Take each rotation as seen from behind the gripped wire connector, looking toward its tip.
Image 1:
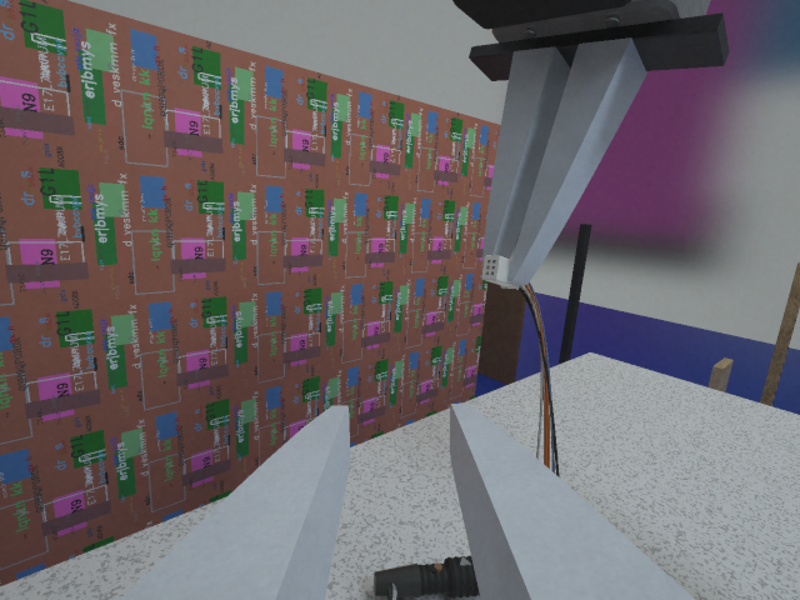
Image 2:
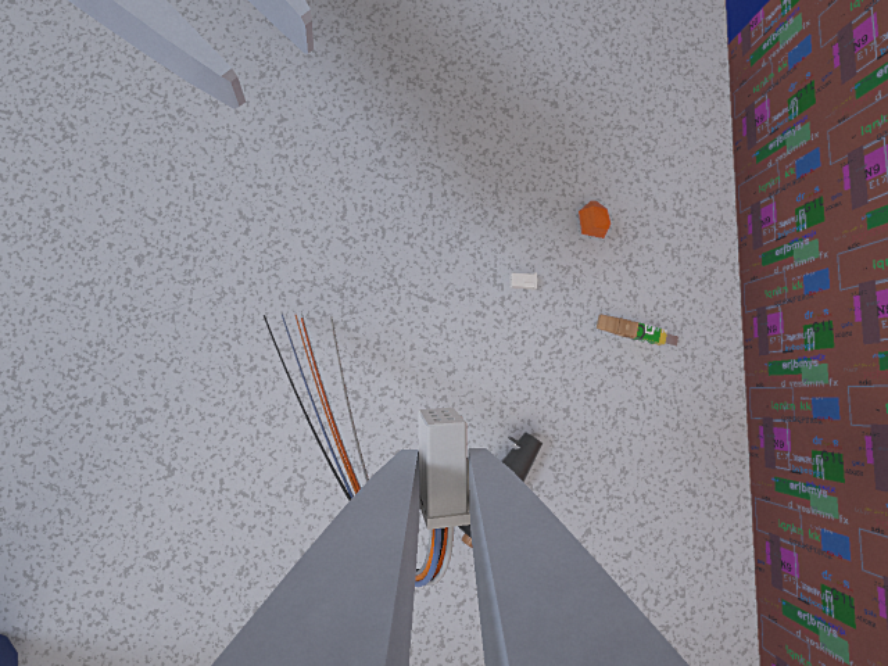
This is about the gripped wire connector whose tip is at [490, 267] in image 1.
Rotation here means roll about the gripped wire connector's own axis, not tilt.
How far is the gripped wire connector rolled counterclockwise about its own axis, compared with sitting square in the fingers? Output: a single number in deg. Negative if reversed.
-12
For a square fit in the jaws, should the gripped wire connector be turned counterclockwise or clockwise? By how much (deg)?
Counterclockwise, 12 degrees
